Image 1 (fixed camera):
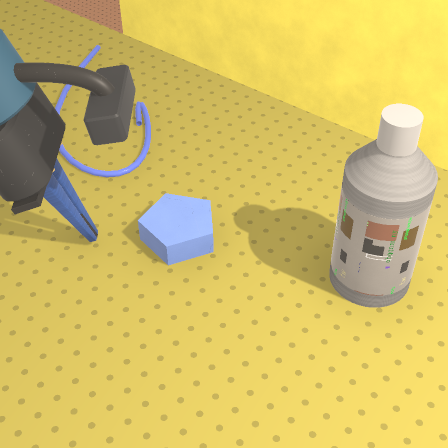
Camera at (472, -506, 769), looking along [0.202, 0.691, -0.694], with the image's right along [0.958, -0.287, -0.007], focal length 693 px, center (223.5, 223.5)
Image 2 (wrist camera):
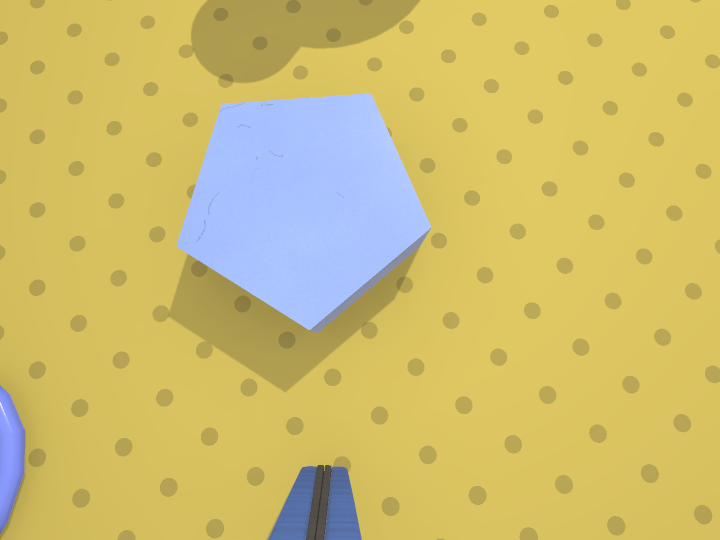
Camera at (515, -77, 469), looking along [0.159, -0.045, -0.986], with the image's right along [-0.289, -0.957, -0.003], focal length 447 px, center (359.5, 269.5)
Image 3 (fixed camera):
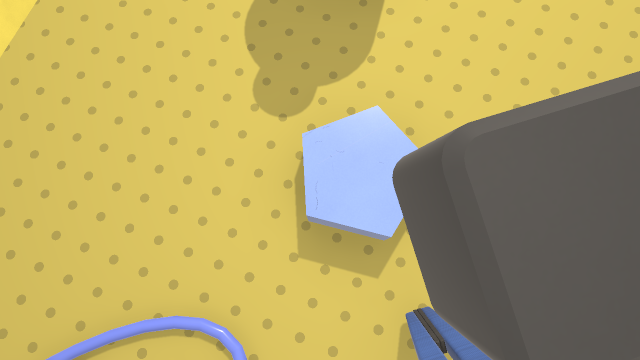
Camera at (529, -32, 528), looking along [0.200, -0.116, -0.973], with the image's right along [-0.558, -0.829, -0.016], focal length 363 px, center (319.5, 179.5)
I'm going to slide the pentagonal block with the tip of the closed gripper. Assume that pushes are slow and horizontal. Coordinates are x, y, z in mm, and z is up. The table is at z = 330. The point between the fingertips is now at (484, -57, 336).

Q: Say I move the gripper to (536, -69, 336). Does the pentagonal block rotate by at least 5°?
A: No
